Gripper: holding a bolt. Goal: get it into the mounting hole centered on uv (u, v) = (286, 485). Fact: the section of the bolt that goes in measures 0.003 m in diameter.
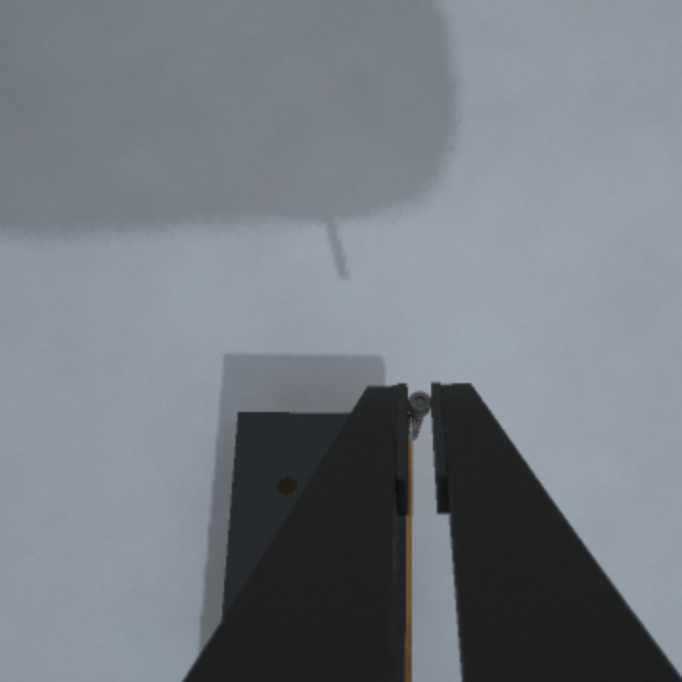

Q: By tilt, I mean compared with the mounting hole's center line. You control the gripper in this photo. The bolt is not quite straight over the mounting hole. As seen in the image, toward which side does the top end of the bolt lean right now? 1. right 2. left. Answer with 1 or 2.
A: 1
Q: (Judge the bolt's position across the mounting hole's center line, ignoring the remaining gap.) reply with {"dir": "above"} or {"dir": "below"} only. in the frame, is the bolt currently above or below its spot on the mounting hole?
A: {"dir": "above"}
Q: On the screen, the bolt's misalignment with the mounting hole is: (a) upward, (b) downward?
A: (a) upward
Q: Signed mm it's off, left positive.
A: -28.9 mm
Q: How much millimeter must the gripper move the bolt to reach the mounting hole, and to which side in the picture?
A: 28.9 mm to the left
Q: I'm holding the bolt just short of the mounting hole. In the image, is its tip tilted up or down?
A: Down
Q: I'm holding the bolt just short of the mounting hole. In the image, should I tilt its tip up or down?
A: Up
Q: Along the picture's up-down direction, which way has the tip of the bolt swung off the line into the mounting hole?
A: Downward
